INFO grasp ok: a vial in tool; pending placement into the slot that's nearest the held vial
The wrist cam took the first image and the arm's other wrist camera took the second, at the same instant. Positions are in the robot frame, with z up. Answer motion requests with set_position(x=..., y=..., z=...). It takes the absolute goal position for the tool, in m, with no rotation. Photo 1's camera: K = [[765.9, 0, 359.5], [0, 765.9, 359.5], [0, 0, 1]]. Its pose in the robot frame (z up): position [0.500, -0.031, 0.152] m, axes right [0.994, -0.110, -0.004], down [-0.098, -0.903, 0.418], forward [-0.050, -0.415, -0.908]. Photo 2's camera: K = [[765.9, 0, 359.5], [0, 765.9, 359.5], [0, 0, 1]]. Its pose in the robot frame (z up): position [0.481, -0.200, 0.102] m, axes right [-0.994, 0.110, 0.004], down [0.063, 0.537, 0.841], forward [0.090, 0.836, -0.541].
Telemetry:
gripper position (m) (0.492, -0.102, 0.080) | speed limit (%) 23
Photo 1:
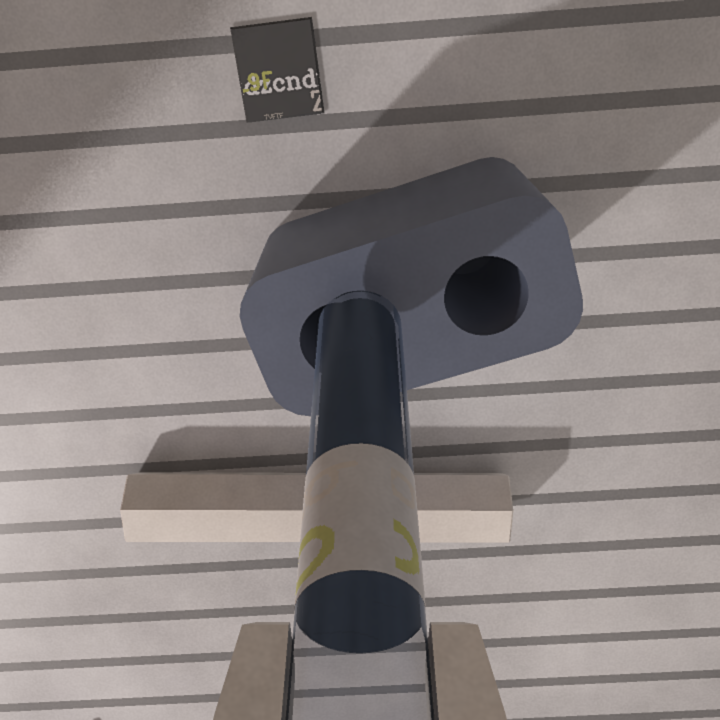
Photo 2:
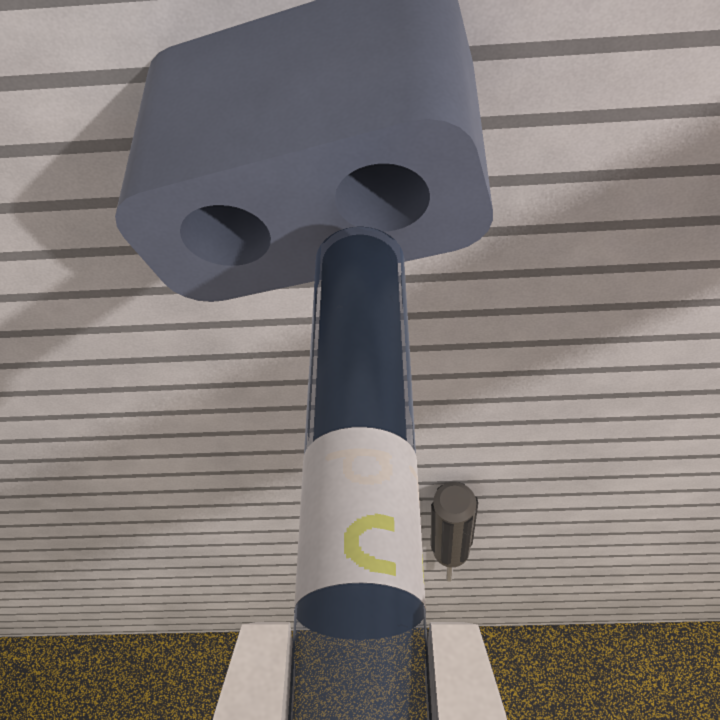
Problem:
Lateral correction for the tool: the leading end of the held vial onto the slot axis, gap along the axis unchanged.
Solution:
set_position(x=0.487, y=-0.109, z=0.080)
